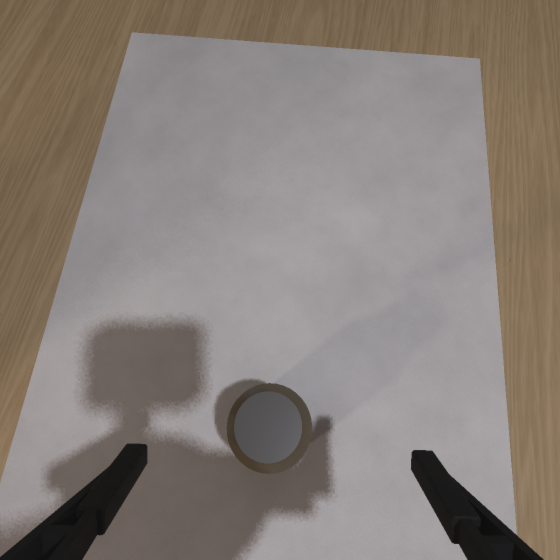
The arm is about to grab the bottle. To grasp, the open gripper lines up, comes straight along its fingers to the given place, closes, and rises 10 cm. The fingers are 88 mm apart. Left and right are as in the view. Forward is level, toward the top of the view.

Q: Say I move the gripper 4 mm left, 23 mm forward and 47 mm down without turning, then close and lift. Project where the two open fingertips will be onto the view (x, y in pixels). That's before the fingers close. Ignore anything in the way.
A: (174, 395) and (366, 399)

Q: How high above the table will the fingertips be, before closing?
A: 63 mm

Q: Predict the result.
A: It's held firmly, and lifts cleanly.
